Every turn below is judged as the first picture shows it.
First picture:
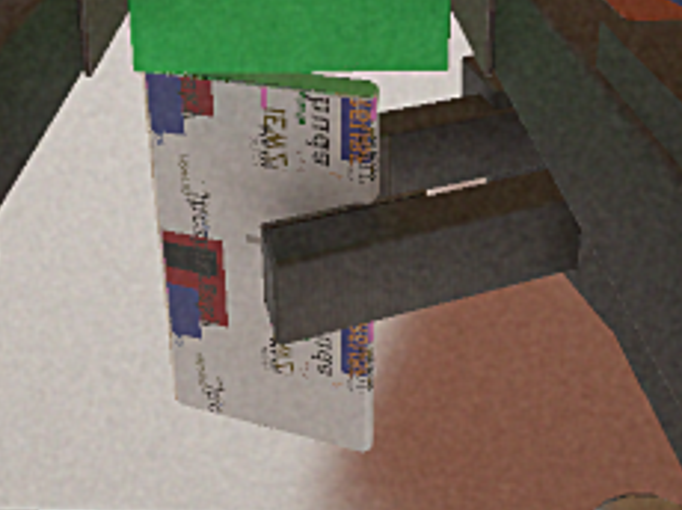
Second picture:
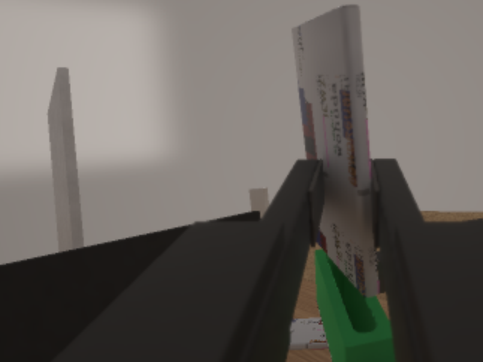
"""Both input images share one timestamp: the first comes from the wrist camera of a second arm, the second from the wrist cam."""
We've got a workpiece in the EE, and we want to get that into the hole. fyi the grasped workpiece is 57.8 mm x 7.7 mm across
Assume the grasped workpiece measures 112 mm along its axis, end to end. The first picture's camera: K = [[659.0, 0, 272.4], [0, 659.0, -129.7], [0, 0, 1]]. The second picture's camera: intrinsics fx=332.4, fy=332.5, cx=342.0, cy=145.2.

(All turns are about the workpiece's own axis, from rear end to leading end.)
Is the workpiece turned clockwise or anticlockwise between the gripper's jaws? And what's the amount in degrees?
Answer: clockwise, 28°
